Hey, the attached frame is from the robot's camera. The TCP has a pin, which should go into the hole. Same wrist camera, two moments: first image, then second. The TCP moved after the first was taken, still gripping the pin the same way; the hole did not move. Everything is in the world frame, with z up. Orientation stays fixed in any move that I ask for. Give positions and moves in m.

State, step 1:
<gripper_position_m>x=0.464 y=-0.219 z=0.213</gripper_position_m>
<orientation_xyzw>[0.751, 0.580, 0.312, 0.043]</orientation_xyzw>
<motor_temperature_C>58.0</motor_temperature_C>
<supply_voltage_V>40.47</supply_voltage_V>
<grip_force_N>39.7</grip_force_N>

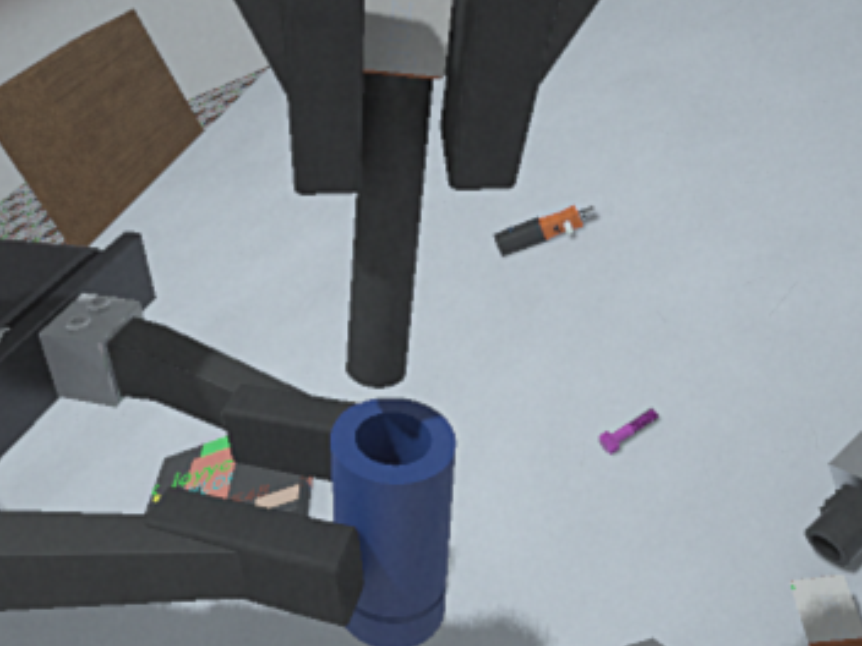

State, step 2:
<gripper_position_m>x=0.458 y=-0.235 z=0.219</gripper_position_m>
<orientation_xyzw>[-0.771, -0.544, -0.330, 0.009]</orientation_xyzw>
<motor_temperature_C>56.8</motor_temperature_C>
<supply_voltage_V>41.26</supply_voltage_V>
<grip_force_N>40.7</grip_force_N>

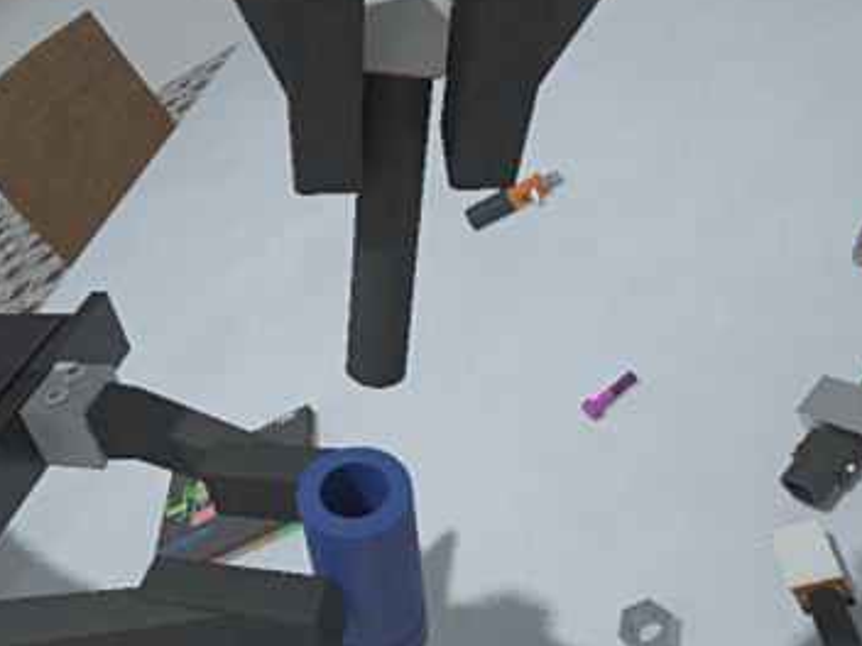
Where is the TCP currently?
x=0.458 y=-0.235 z=0.219
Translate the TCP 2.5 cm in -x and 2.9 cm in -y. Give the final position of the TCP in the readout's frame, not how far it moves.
x=0.433 y=-0.264 z=0.219
